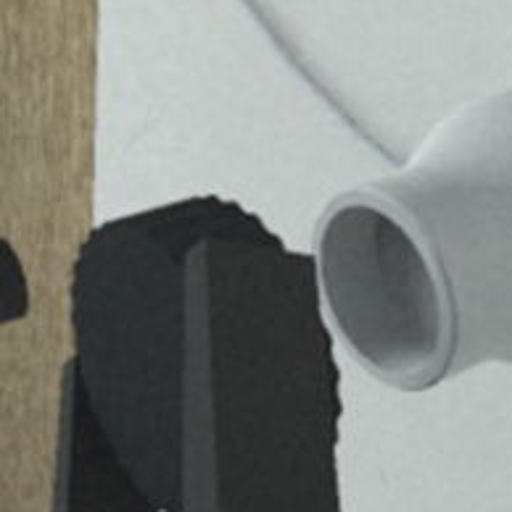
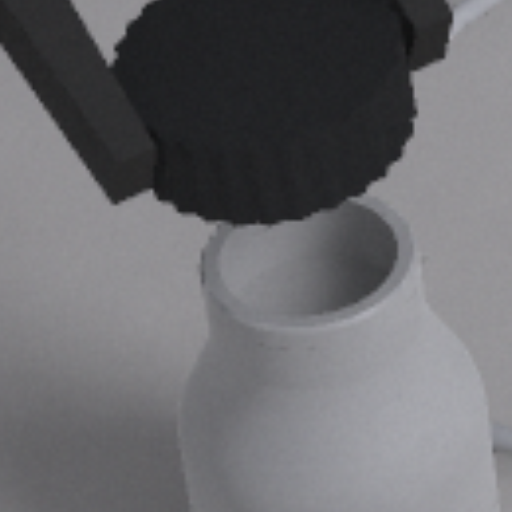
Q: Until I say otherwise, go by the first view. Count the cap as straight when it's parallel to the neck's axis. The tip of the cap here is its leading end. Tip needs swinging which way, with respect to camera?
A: Toward the camera.
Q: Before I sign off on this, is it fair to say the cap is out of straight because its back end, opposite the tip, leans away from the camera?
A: No
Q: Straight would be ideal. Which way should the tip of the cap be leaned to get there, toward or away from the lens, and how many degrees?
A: Toward the lens, 3°
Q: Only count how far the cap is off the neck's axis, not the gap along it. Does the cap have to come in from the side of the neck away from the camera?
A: No
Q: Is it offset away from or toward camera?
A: Toward
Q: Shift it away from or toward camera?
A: Away
